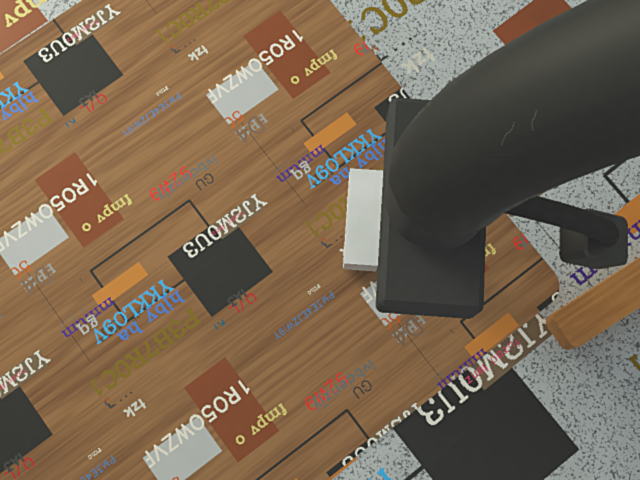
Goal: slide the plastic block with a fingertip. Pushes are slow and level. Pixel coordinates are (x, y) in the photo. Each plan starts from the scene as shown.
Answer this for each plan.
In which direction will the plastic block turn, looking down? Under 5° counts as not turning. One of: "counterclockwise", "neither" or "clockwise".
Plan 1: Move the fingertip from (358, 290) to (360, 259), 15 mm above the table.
neither
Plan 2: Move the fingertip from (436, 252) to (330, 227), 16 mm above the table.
clockwise
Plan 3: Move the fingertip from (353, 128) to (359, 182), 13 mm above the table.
neither
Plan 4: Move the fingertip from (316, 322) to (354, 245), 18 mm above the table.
neither
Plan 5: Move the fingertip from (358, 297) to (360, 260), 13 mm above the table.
neither
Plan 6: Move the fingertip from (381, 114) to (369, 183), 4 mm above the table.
neither
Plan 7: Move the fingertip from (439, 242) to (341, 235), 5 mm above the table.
clockwise
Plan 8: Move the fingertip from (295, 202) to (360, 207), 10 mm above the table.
clockwise
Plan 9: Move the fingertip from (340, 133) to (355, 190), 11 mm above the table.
neither
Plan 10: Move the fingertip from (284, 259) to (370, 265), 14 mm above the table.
counterclockwise
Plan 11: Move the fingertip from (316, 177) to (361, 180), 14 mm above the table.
clockwise
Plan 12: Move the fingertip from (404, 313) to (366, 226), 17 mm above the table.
clockwise
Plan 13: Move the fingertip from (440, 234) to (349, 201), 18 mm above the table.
counterclockwise
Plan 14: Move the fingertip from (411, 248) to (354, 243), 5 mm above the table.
clockwise
